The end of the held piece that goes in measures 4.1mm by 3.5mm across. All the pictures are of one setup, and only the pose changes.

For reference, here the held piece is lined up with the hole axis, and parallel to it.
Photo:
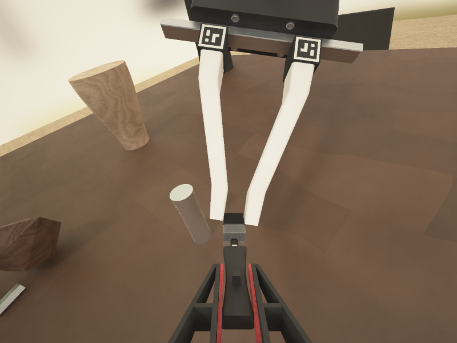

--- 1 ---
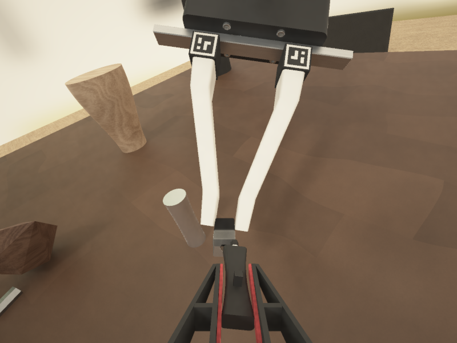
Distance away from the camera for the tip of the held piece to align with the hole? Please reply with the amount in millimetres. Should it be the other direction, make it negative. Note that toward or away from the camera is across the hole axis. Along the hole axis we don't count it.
4.0
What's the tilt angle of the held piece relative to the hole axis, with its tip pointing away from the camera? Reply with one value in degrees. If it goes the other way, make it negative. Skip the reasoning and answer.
0
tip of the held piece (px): (234, 242)
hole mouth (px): (224, 247)
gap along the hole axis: 1.1 mm

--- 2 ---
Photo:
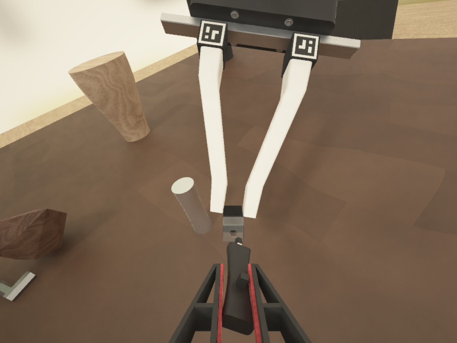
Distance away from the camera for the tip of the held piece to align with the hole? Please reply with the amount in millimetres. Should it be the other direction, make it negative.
1.3
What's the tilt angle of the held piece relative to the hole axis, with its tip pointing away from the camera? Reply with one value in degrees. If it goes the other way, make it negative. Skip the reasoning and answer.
0
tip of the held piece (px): (238, 240)
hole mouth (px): (233, 233)
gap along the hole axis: 8.3 mm
